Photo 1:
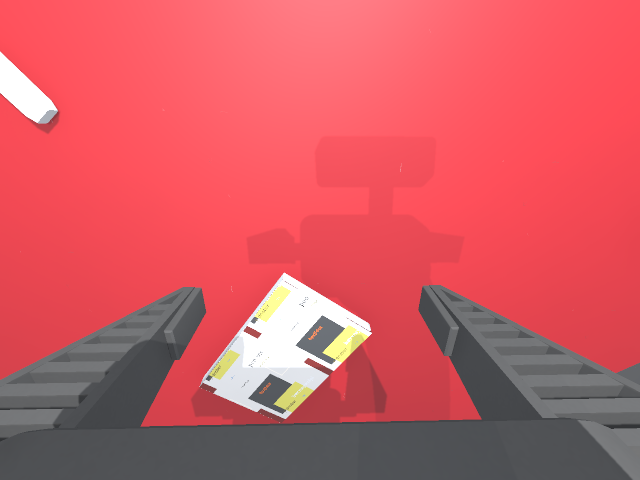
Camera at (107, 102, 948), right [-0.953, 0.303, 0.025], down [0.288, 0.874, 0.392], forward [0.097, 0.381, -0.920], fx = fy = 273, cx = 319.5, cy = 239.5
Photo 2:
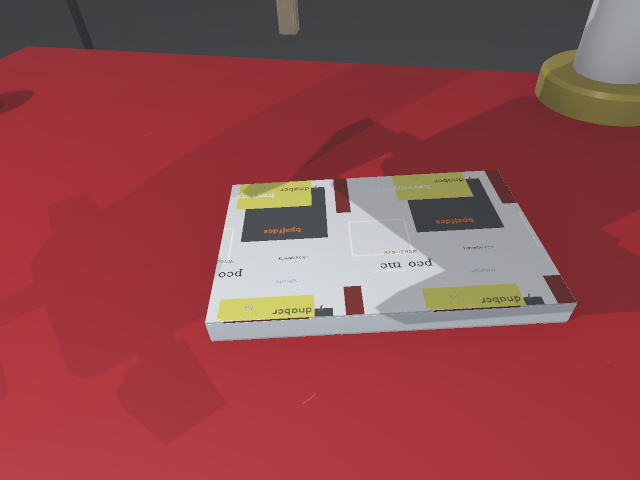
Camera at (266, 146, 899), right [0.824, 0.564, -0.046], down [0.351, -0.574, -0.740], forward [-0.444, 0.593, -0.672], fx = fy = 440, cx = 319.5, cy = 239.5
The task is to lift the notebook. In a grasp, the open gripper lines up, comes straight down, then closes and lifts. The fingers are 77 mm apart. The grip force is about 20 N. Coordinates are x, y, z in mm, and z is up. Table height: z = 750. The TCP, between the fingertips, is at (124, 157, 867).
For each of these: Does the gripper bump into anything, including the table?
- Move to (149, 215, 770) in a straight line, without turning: No.
